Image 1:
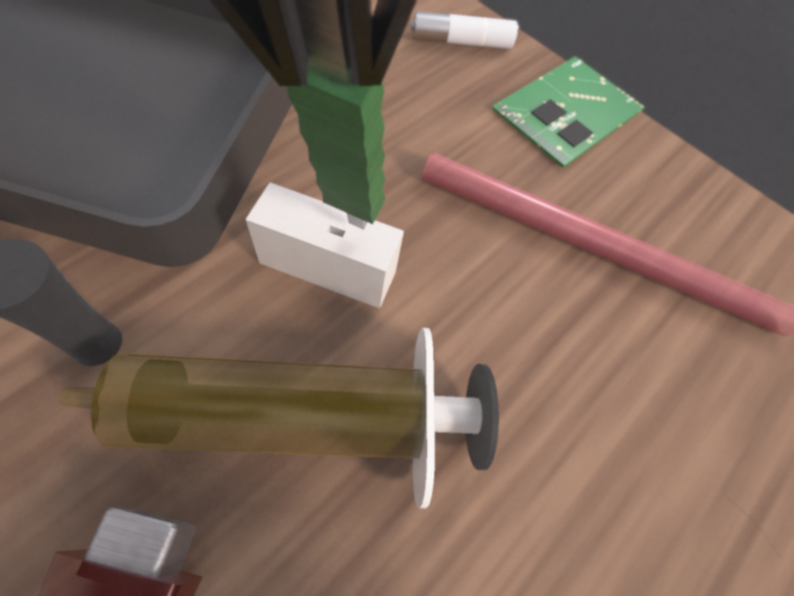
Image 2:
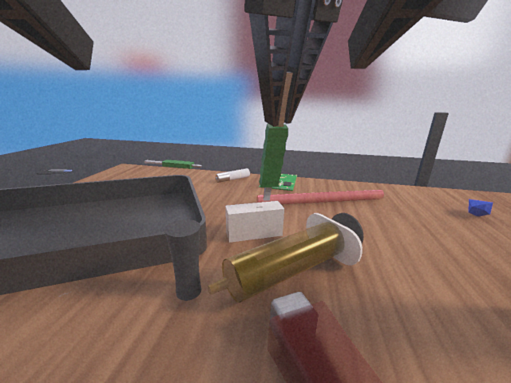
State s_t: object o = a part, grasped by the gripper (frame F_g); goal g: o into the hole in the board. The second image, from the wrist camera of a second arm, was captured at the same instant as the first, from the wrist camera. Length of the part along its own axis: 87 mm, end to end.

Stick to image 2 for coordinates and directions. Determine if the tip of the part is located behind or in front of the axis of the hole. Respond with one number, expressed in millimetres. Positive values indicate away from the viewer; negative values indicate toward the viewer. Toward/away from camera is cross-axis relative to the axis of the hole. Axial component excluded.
3.3
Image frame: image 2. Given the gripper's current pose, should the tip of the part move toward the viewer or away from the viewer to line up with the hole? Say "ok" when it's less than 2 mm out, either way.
toward
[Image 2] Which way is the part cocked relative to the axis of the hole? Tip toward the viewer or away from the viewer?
away
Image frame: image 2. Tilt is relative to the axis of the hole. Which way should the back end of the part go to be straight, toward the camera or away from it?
Away from the camera, by 14°.
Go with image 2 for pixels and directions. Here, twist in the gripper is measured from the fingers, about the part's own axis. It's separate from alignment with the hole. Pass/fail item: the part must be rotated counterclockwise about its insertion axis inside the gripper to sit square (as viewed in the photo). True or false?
True
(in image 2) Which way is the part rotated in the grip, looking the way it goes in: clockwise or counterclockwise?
clockwise
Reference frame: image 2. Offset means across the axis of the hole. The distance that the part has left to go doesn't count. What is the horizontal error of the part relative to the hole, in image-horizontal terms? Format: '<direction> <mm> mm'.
right 4.9 mm
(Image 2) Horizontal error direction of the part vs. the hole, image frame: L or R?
R
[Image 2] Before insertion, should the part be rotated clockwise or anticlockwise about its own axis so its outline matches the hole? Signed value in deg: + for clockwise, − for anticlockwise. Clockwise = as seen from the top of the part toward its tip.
-4
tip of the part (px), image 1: (358, 223)
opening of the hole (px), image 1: (336, 231)
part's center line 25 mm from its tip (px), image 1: (350, 178)
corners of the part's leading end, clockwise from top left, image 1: (352, 216), (367, 223), (364, 230), (348, 223)
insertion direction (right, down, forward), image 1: [-0.10, 0.43, 0.90]
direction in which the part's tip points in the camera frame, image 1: [-0.01, 0.20, 0.98]
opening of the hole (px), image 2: (259, 207)
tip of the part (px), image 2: (266, 199)
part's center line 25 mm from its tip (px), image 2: (270, 171)
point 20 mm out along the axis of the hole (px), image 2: (260, 181)
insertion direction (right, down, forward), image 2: [-0.02, 0.93, 0.37]
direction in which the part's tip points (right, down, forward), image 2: [-0.09, 0.80, 0.59]
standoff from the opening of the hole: 4.7 mm
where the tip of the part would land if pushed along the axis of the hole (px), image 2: (266, 205)
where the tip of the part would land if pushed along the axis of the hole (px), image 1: (357, 233)
